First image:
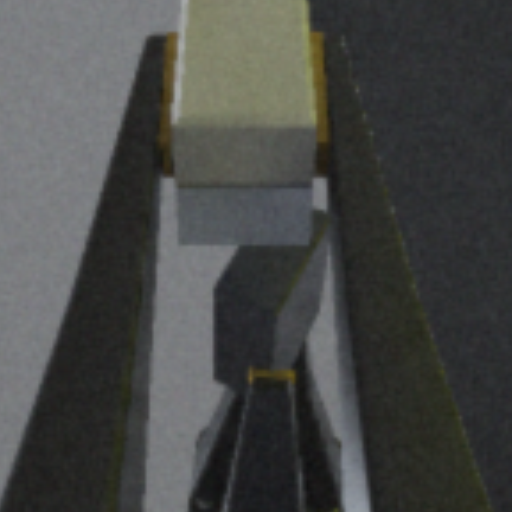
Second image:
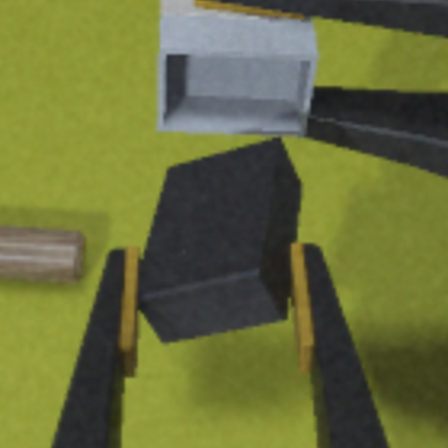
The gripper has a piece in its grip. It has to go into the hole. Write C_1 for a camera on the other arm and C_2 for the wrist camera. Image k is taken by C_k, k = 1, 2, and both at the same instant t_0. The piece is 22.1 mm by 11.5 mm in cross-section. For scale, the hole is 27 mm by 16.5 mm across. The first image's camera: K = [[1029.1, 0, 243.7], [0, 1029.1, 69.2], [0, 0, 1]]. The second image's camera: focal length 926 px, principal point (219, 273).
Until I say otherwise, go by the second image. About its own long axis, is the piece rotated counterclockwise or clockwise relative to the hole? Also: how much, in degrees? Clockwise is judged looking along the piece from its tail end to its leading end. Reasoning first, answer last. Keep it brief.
Across its leading end, its midline runs from (184, 187) to (289, 160)
Matched to the hole, that would run from (179, 166) to (292, 182)
So it's rolled about 28° counterclockwise
=> 28 deg counterclockwise
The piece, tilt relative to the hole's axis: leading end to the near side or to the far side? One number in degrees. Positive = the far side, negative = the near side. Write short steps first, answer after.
If it were straight, the piece would be seen about 40° from end-on
It's seen about 39° from end-on
Its tail end leans 40 - 39 = 1° to the near side, so its leading end points to the far side
=> 1
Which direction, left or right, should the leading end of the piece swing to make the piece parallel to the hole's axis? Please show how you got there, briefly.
Leading end at (235, 174)
30 mm back along its center line: (212, 290)
If it were straight, that would be at (241, 295)
The difference has a component of 28.3 px left
At about 6.26 px/mm, that's 28.3 / 6.26 = 4.5 mm
Its tail end leans asin(4.5 / 30) = 9° that way, so its leading end points right
=> Left
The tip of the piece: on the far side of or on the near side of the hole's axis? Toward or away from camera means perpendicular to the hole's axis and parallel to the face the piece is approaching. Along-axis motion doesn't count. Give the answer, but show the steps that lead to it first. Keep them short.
The second image: leading end at (235, 174), hole at (235, 94)
The first image: leading end at (275, 248), hole at (244, 173)
Let g be the gap along the axis, d the offset away from the second image's camera, and s the offset to the right in the second image
s ≈ -0.6 mm
In the second image it looks 14.3 mm out along the axis: 0.57 g + 0.82 d = 14.3
In the first image it looks 5.2 mm across the axis (right is positive): 0.99 d - 0.12 s = 5.2
Solving: g = 17.6 mm, d = 5.2 mm
=> Far side
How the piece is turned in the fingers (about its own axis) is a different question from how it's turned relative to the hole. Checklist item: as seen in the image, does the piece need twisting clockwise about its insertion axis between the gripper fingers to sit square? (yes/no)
Yes
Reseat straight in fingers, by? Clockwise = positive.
+23°
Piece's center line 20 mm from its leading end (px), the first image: (270, 308)
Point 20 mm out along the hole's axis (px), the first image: (244, 258)
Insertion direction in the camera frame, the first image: [0.00, -0.78, -0.63]
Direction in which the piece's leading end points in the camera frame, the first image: [0.02, -0.67, -0.74]
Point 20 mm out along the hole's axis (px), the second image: (238, 160)
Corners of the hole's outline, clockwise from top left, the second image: (165, 53), (310, 60), (299, 132), (163, 126)
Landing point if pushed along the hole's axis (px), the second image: (233, 116)
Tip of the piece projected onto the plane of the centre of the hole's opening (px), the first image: (277, 173)
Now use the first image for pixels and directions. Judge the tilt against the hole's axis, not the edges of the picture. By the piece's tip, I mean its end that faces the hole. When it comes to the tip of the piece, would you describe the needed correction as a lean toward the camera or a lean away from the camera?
Away
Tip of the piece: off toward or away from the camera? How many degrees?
Toward, 9°
